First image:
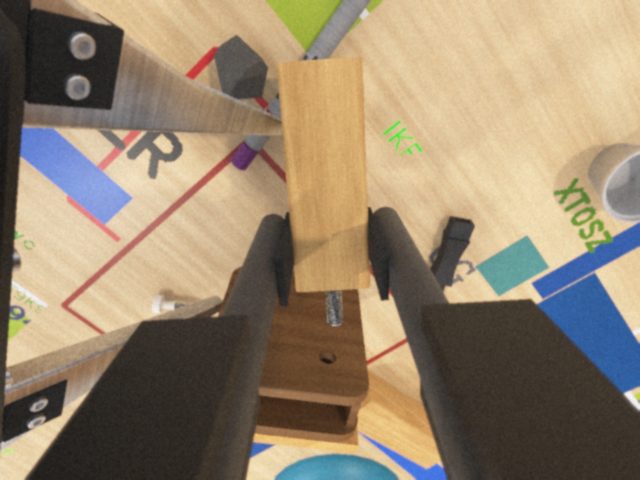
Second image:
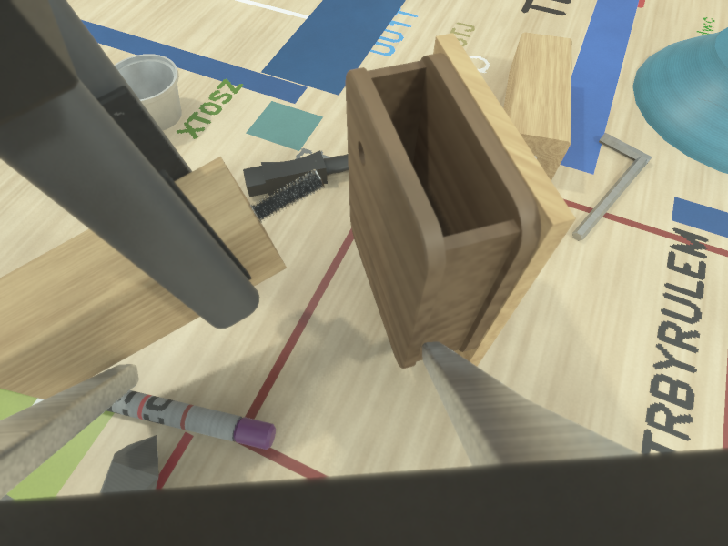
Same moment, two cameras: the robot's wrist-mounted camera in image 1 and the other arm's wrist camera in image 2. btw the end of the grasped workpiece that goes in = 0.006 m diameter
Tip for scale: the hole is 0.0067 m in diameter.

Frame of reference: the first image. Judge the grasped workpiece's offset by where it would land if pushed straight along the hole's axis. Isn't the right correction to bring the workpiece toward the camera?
Yes
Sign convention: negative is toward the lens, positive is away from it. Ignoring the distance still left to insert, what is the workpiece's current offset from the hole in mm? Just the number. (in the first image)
6.7
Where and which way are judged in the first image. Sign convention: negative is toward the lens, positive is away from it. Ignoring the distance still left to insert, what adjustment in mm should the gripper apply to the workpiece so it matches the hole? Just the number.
-6.7
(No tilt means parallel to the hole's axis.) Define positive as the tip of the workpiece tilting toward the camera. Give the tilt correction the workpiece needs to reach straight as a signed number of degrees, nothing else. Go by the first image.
-6.9
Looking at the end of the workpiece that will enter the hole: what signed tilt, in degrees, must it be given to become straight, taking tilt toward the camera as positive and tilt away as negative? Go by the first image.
-6.9°
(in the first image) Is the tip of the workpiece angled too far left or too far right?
Too far right
